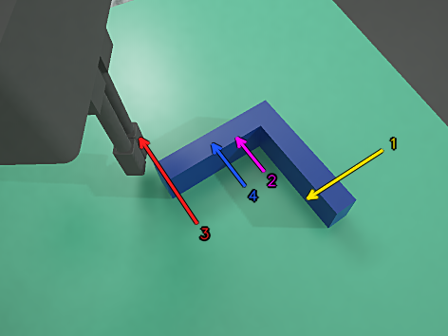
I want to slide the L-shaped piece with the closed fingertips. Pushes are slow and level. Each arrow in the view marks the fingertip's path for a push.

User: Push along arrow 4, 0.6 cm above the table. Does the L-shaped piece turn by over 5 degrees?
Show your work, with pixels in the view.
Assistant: The push goes from [244, 185] to [213, 144].
In the view, it goes mostly up.
The center of mass is at [257, 158]. Projected to the push's height, it's at [257, 164].
The push's line passes left of the center of mass.
Pushing up, left of the center of mass, turns it clockwise.
Answer: Yes
